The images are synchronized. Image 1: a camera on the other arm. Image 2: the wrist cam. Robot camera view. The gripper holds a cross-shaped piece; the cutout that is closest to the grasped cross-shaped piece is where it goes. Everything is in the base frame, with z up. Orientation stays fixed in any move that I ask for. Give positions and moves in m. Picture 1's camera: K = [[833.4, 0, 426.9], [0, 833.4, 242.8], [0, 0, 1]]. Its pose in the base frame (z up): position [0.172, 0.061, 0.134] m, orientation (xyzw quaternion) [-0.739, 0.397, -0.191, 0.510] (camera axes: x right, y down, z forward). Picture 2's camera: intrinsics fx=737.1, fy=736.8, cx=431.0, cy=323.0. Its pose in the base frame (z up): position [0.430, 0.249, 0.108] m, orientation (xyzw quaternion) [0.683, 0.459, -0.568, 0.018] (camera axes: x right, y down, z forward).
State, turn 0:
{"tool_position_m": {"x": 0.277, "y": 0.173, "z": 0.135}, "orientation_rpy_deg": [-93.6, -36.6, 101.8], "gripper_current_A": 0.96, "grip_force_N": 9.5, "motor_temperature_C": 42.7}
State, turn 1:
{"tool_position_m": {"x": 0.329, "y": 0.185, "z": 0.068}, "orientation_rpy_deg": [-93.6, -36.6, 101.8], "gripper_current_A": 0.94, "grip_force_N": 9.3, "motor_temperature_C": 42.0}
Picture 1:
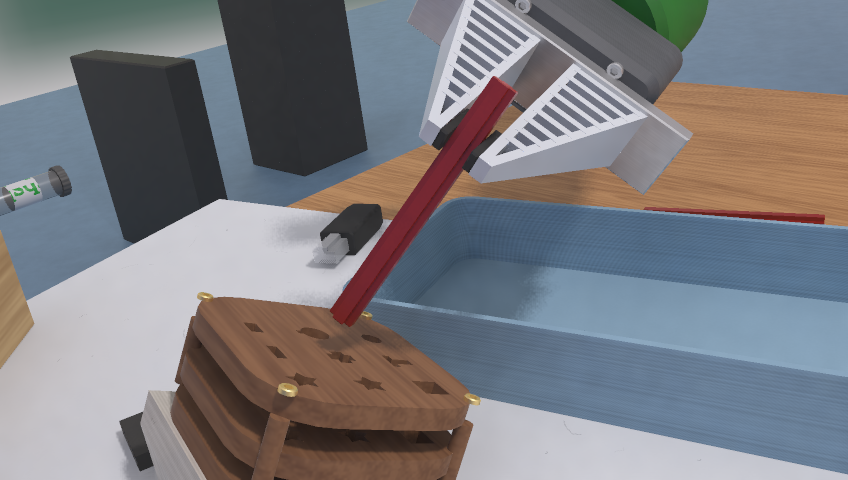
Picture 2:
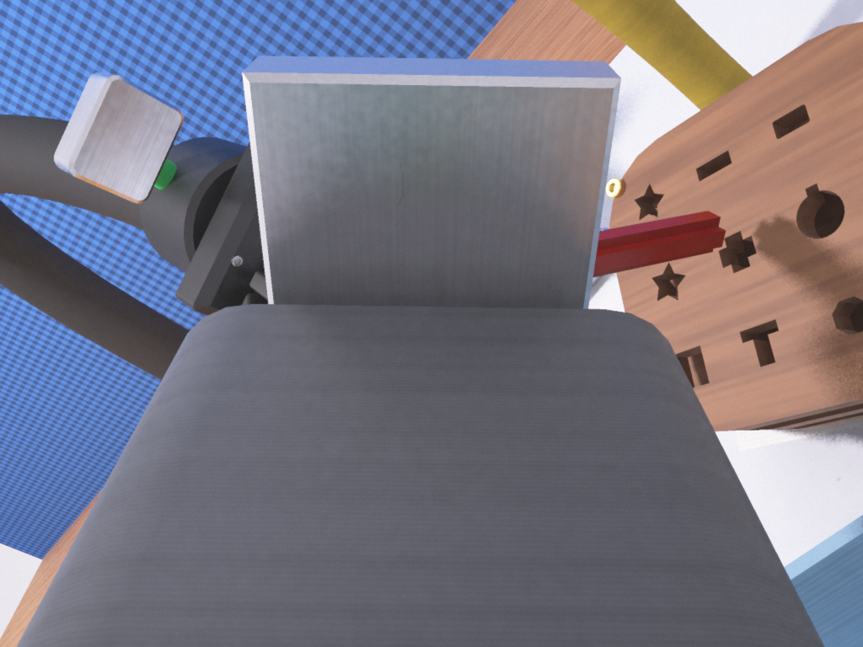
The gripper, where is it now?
{"x": 0.329, "y": 0.185, "z": 0.068}
